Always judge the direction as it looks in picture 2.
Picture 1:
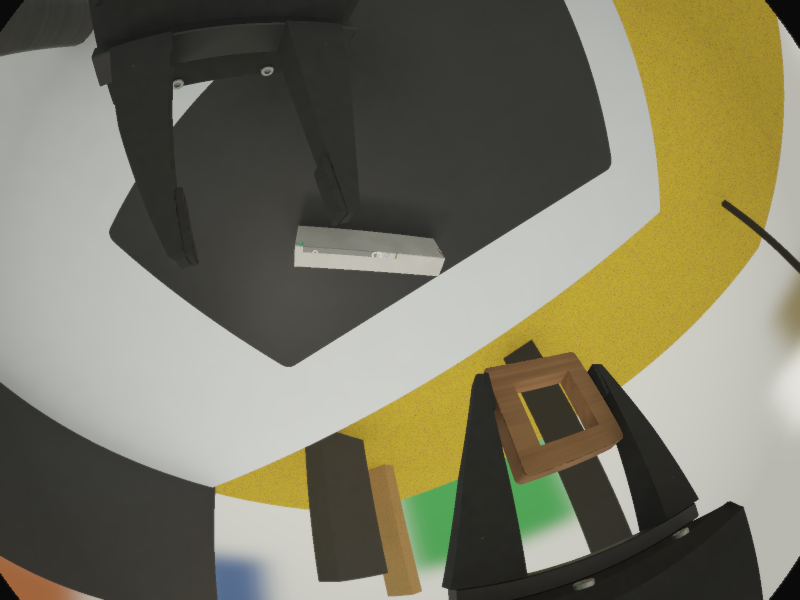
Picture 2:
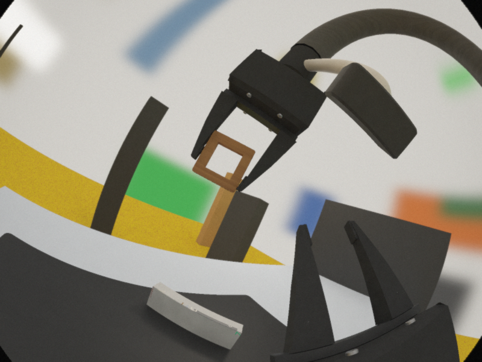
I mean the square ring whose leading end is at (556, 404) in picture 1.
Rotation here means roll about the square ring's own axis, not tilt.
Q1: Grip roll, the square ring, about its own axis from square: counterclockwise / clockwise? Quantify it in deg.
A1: 8° counterclockwise
